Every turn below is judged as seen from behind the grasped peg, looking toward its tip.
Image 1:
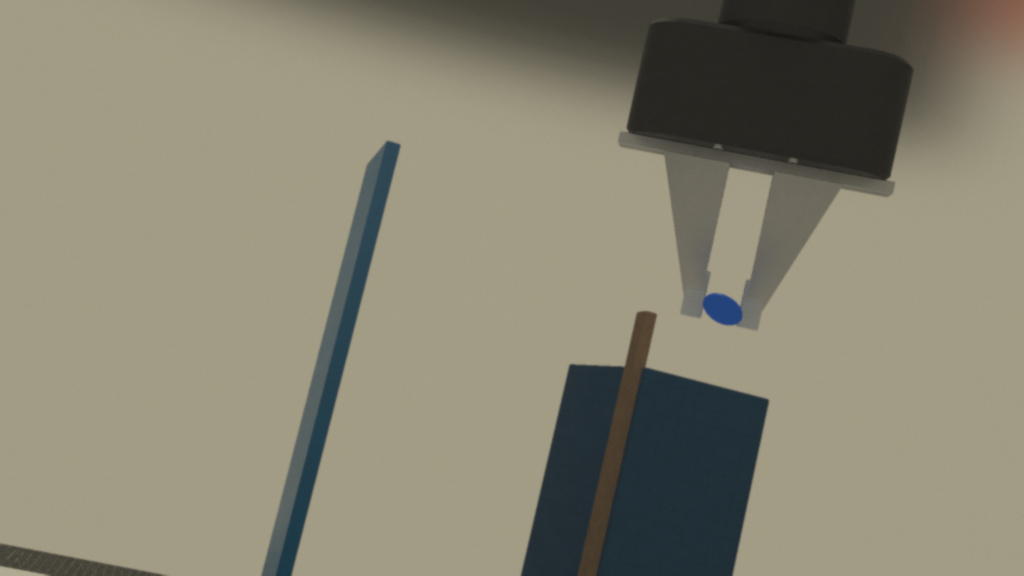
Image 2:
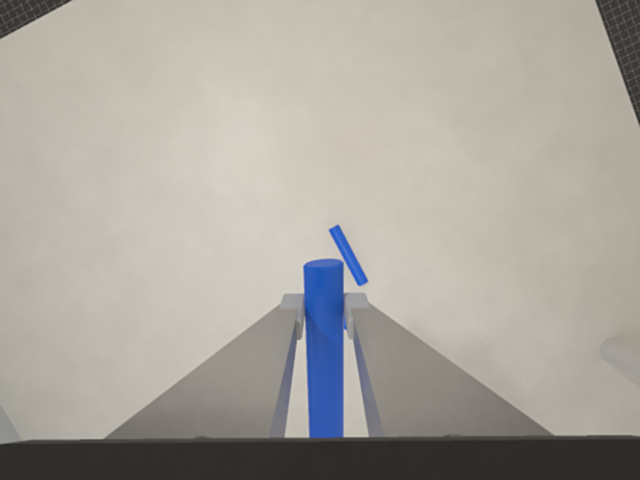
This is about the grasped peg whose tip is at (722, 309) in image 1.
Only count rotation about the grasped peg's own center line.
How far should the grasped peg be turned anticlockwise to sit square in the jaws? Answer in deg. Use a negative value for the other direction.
-19
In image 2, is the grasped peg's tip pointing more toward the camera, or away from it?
Away
